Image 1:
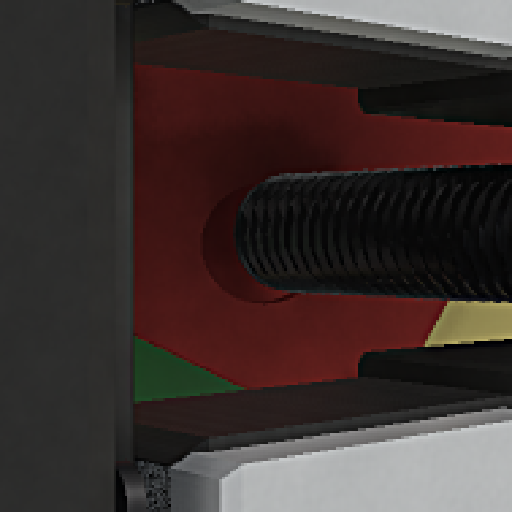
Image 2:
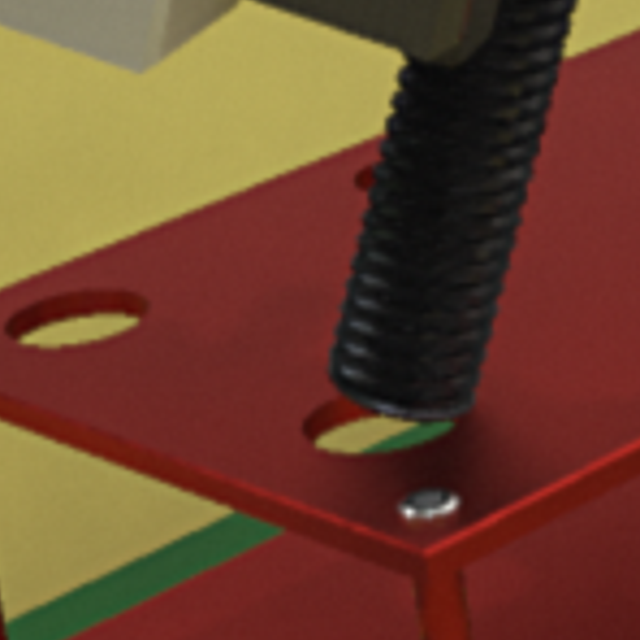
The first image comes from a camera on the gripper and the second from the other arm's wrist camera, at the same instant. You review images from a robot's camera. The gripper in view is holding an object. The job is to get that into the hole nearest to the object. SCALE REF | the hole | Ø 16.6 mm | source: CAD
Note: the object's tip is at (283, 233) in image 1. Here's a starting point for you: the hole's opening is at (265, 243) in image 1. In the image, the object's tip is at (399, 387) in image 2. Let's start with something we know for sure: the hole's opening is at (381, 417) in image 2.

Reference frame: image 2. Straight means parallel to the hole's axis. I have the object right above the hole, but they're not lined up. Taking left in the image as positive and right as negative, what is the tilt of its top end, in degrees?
-20°

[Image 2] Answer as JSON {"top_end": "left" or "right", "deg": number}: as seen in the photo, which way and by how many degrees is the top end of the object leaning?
{"top_end": "right", "deg": 20}

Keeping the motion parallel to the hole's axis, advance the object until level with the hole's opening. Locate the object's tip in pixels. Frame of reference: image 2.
(402, 411)

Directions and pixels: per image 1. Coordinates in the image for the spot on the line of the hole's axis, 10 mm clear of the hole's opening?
(282, 247)

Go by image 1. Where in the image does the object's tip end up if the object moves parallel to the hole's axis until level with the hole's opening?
(278, 232)

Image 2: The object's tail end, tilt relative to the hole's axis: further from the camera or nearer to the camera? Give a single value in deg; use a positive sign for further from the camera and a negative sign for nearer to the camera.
-6

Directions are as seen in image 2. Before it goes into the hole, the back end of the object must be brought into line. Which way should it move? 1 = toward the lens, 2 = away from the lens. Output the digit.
2

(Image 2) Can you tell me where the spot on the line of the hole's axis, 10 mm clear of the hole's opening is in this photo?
(369, 326)

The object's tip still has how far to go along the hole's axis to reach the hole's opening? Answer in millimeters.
2.7 mm

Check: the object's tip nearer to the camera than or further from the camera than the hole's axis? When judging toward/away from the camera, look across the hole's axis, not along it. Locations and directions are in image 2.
further

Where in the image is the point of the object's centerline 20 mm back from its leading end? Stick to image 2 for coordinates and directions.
(443, 211)

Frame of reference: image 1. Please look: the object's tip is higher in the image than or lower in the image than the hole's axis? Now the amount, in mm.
1.5 mm higher

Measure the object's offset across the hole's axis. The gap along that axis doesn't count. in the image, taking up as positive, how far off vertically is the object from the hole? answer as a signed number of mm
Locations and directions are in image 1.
+1.5 mm
